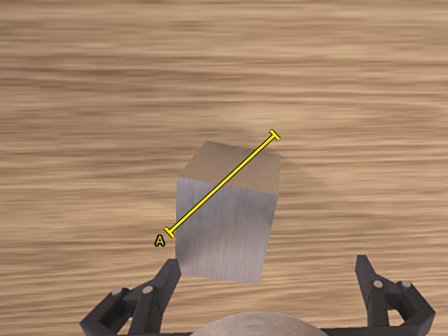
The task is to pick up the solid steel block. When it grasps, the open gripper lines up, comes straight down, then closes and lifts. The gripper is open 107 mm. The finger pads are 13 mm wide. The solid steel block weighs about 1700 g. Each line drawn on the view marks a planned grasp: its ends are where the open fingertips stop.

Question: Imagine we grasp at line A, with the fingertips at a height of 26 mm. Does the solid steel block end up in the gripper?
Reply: No
